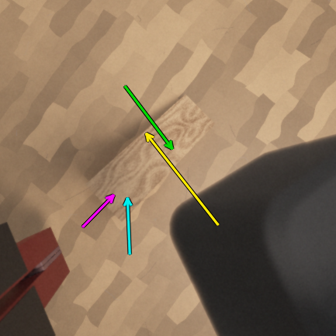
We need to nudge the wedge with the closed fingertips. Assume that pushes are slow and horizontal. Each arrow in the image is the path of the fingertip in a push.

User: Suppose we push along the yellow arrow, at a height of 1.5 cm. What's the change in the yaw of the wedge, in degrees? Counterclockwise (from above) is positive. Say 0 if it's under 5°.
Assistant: 52
